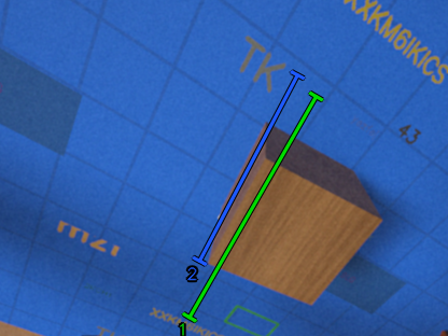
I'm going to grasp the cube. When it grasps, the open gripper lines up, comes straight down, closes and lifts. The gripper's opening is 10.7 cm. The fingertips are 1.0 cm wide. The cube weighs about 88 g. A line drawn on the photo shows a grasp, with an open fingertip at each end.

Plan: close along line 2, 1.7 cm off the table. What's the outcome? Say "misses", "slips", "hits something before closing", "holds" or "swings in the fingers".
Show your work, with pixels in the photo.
Open fingertips: (199, 260) and (297, 75)
Way in: clear.
The fingers overlap it by 3.6 cm from their tips.
Width at the pads: 5.2 cm
Once gripped, the pads press on it head-on.
Weight: about 88 g
Center of mass: (288, 212), 2.6 cm horizontally from the middle of where it's gripped
The pads can hold that.
Answer: holds
